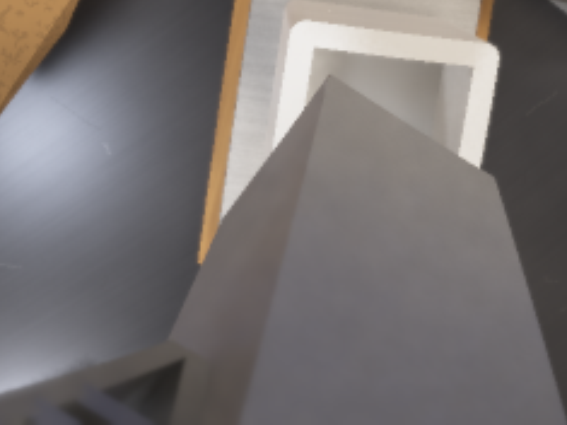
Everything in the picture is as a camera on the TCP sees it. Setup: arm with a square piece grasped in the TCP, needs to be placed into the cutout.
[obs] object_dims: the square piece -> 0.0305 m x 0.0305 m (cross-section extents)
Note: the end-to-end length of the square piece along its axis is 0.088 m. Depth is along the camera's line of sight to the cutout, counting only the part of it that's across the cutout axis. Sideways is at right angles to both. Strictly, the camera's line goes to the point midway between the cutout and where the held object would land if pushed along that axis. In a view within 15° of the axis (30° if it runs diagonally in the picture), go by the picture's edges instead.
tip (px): [356, 201]
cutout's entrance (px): [382, 136]
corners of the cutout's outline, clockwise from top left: [313, 46], [474, 66], [446, 217], [289, 202]
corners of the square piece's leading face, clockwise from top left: [329, 73], [494, 177], [379, 313], [221, 218]
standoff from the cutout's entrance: 2.82 cm
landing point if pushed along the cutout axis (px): [339, 152]
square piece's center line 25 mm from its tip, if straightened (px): [378, 265]
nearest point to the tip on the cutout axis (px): [408, 181]
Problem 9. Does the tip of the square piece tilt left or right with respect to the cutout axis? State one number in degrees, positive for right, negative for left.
10.1
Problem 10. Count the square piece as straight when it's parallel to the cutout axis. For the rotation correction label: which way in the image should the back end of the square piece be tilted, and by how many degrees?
Right, 10.1°
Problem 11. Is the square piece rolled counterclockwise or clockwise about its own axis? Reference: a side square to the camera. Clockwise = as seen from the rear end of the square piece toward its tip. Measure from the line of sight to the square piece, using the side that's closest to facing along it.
clockwise
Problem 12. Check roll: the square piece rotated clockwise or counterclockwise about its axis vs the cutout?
clockwise
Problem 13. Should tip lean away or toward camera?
away
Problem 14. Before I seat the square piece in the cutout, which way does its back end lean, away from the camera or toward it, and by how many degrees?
Away from the camera, by 2.3 degrees.
